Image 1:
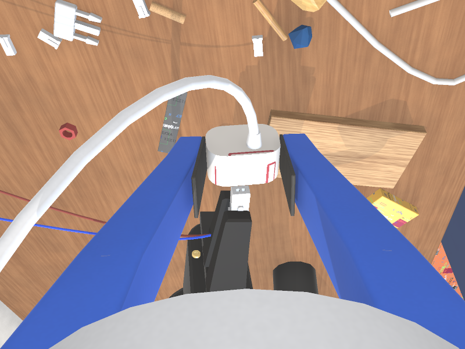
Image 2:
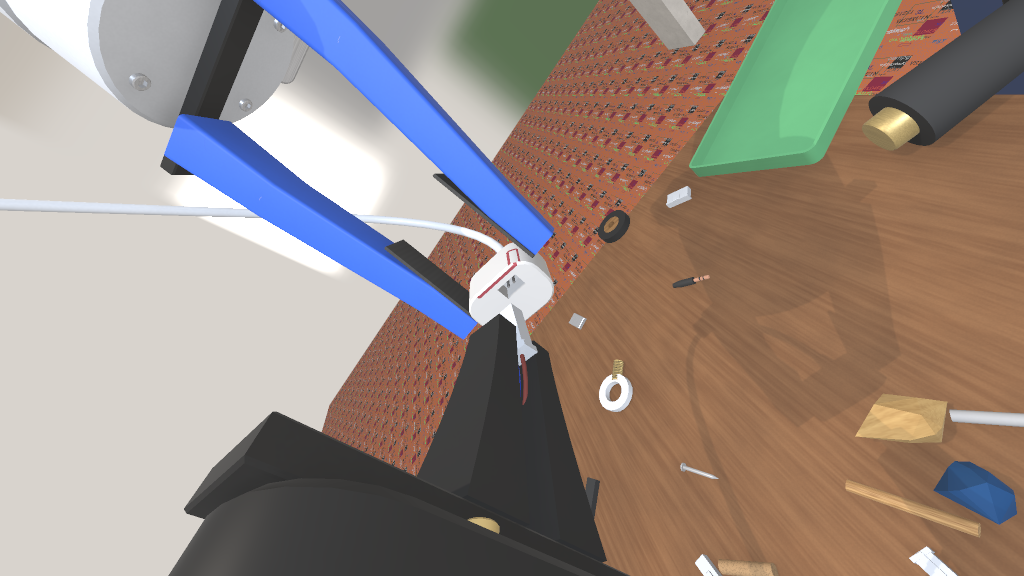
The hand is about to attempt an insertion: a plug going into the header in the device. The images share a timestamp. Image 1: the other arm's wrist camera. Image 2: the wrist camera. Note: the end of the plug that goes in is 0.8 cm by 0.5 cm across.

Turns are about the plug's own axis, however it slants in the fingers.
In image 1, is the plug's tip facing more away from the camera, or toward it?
Toward

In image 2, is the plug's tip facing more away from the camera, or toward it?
Away

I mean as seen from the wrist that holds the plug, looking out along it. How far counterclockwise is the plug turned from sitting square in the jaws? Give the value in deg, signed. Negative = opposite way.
0
